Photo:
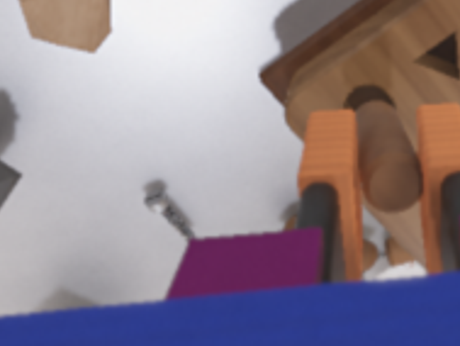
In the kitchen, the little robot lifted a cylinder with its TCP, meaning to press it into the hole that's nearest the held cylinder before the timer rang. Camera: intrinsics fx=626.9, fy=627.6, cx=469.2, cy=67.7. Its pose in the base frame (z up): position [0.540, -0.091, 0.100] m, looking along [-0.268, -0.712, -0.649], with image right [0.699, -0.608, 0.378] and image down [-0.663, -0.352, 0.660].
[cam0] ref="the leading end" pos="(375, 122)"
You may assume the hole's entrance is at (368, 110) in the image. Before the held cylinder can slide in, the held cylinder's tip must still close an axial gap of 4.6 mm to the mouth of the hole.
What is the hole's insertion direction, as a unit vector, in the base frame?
[-0.10, -0.43, -0.90]
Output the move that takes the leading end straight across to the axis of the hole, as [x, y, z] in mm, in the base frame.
[-0.3, 1.6, -0.7]
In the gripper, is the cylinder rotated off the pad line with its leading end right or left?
left
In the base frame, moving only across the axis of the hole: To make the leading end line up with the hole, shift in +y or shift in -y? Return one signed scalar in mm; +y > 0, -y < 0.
2
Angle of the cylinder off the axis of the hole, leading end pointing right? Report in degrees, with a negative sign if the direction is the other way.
-4.6
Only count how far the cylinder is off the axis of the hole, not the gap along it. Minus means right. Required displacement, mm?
2 mm
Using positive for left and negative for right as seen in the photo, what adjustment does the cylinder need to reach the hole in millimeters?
+2 mm
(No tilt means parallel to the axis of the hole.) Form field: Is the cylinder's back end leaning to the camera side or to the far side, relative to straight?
The back end leans 10.9° to the camera side.
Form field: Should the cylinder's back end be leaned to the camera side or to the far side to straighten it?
The back end should be leaned 10.9° to the far side.
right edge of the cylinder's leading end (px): (393, 122)
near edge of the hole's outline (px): (368, 87)
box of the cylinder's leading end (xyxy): [356, 104, 393, 140]
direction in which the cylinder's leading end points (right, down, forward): [-0.23, -0.19, 0.95]
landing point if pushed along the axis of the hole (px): (374, 113)
